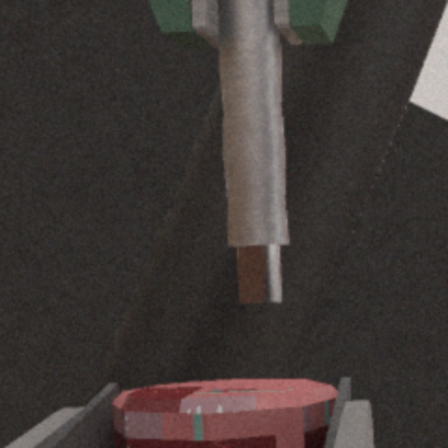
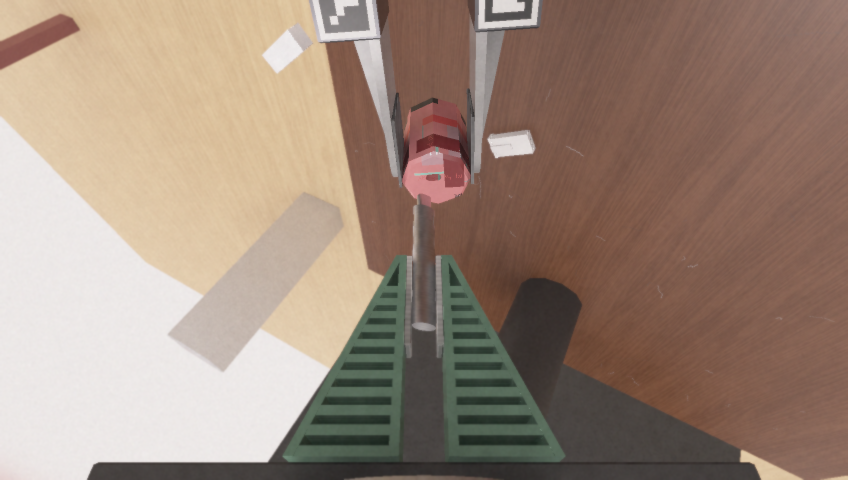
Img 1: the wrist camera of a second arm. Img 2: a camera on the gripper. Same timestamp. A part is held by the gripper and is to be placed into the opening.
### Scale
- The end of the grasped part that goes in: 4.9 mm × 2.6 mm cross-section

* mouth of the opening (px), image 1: [232, 390]
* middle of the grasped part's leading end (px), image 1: [260, 302]
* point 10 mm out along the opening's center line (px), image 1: [227, 294]
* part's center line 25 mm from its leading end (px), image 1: [249, 56]
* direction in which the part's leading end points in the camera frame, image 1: [0.03, 0.99, 0.10]
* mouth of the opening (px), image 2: [433, 177]
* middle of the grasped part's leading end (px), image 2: [424, 197]
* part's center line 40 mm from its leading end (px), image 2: [424, 301]
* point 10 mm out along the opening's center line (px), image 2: [434, 198]
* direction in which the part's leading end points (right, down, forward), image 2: [0.00, -0.77, 0.63]
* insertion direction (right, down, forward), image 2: [0.00, -0.77, 0.63]
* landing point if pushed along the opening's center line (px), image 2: [424, 178]
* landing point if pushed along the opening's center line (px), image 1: [264, 389]
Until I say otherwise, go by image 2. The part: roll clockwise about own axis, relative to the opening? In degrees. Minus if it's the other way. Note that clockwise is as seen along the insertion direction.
31
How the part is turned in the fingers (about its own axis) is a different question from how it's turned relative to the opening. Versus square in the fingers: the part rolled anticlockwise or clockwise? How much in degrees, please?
clockwise, 25°
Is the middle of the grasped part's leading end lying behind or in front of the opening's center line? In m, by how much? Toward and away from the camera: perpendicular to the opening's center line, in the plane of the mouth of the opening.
behind, 0.0003 m
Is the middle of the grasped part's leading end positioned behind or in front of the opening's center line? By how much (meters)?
behind, 0.0003 m
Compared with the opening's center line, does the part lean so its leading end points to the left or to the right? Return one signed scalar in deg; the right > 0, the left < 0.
0
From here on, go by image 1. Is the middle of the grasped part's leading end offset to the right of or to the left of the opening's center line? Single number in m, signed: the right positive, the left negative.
0.0033
